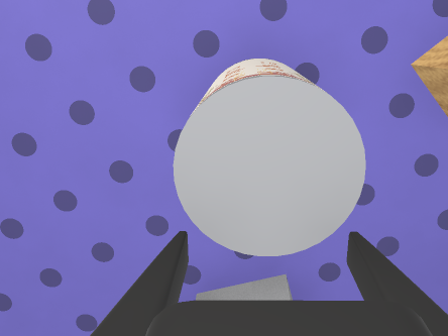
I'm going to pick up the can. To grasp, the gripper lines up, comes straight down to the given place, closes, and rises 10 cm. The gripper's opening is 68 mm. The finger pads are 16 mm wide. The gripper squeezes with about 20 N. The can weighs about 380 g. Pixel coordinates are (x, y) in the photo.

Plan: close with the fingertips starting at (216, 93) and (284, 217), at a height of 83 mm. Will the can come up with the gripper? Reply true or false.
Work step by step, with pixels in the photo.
Way in: a finger hits the can at (278, 254).
Answer: false
